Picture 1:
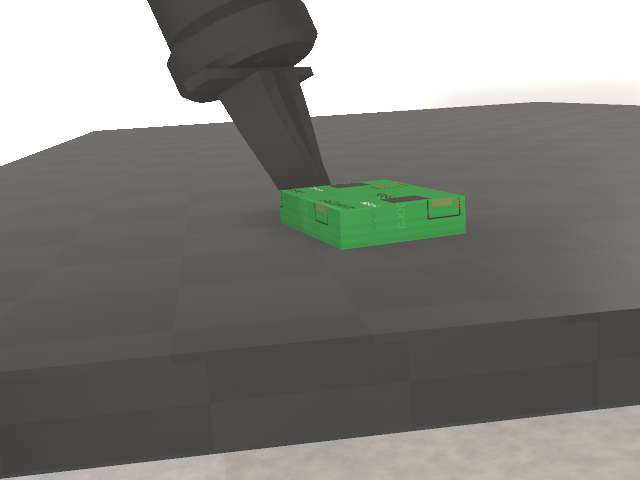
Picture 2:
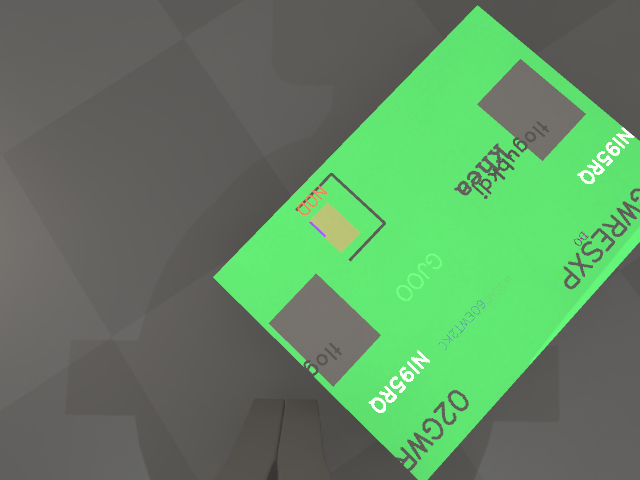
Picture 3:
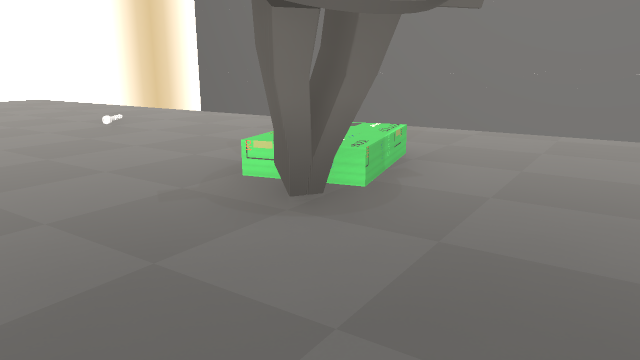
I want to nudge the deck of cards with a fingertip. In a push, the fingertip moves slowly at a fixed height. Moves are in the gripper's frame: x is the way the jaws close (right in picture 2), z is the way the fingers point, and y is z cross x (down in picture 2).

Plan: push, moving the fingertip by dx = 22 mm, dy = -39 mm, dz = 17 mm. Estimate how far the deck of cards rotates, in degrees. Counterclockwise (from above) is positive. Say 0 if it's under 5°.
-13
